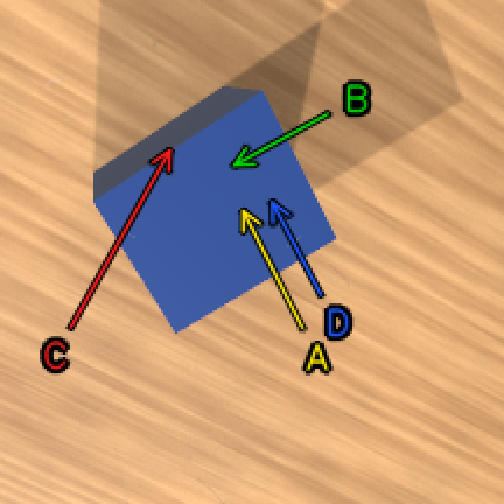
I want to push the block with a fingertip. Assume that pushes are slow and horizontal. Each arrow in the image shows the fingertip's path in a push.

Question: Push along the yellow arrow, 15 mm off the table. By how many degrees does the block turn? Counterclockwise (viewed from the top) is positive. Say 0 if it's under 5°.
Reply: 15
